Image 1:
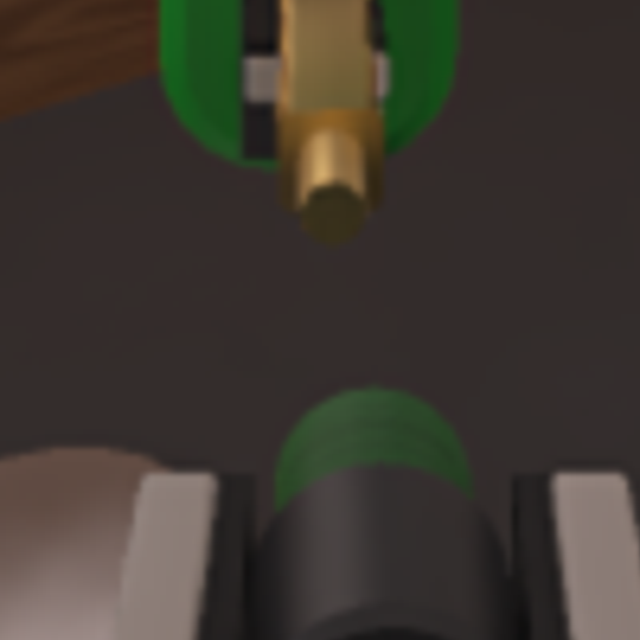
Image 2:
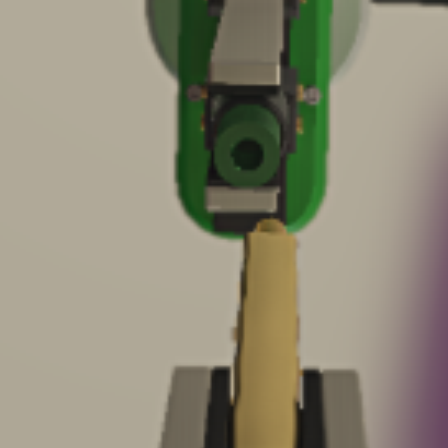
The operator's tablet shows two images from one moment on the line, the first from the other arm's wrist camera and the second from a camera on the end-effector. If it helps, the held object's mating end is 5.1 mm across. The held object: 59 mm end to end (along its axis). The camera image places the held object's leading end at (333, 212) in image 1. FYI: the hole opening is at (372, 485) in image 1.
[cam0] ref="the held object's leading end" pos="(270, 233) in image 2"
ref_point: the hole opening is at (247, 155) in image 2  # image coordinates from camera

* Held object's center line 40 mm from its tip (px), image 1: (325, 18)
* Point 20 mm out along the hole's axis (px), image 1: (361, 322)
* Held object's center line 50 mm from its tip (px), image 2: (264, 435)
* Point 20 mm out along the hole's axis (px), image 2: (243, 201)
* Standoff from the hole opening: 27.2 mm
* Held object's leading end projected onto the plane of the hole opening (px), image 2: (272, 166)
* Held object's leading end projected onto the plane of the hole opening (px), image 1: (341, 412)
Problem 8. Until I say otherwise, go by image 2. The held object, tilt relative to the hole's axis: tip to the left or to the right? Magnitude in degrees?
0 degrees
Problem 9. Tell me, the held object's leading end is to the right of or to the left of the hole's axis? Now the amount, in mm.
Right, 4.6 mm
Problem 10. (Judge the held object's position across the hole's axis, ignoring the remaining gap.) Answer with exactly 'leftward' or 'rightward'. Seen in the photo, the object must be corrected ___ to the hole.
leftward
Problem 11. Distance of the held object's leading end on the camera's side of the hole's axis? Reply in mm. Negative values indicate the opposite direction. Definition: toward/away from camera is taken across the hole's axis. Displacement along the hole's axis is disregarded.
-1.8
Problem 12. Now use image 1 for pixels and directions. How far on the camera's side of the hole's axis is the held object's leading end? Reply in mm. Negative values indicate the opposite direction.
+4.6
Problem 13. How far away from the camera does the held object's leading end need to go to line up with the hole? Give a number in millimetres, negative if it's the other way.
+4.6
